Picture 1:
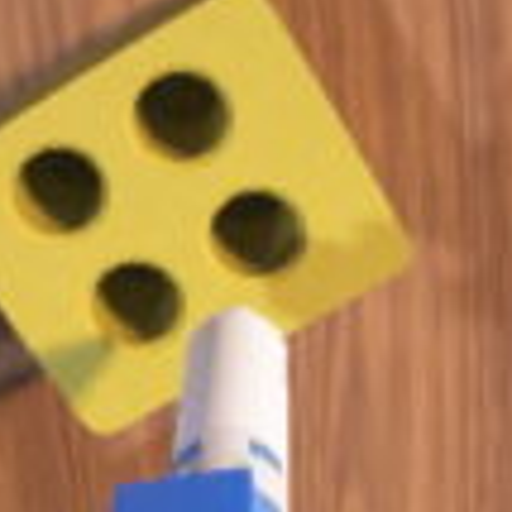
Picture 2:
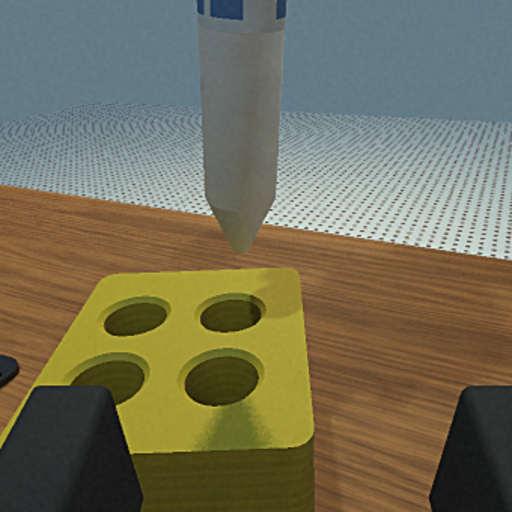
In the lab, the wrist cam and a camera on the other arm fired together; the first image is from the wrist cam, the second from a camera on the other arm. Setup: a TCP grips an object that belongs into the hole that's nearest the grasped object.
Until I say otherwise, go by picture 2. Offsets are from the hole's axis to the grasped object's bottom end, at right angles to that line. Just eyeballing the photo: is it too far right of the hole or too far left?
It's too far right.

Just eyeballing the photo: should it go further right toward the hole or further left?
It should go further left.

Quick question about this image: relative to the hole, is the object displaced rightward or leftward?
It's displaced rightward.

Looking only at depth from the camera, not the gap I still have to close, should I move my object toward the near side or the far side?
Toward the far side.

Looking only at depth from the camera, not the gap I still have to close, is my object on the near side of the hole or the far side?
It's on the near side.

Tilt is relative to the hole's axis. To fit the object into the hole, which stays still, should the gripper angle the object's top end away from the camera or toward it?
Angle the top end 7 degrees away from the camera.

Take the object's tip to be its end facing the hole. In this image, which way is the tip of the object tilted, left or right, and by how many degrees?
Left, 4 degrees

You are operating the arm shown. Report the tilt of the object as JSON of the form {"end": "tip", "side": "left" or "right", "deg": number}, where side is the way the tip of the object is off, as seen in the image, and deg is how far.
{"end": "tip", "side": "left", "deg": 4}

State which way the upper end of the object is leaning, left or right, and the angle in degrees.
Right, 4 degrees
